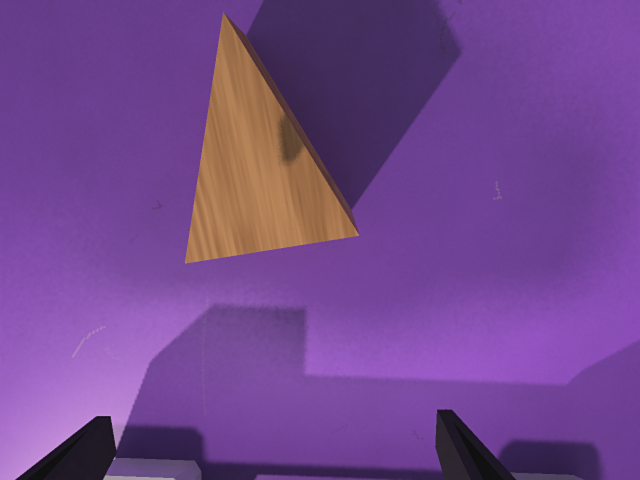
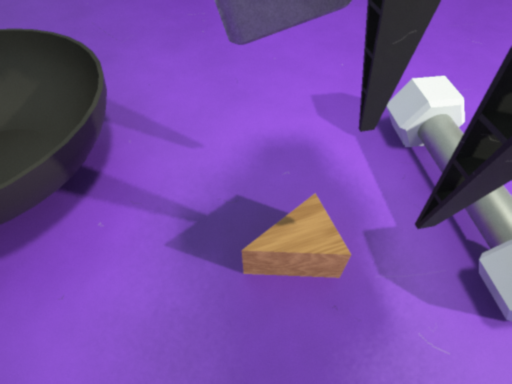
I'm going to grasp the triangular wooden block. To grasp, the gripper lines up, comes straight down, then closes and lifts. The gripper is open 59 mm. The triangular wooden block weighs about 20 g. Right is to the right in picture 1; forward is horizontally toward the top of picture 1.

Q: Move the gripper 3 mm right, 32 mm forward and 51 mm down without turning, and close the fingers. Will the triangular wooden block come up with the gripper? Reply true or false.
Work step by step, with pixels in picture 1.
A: Open fingertips: (192, 209) and (410, 204)
Their height above the table: 13 mm
Way in: clear.
The fingers overlap it by 17 mm from their tips.
Width at the pads: 39 mm
Once gripped, the pads press on it head-on.
Weight: about 20 g
Center of mass: (264, 169), 12 mm horizontally from the middle of where it's gripped
The pads can hold that.
Answer: true
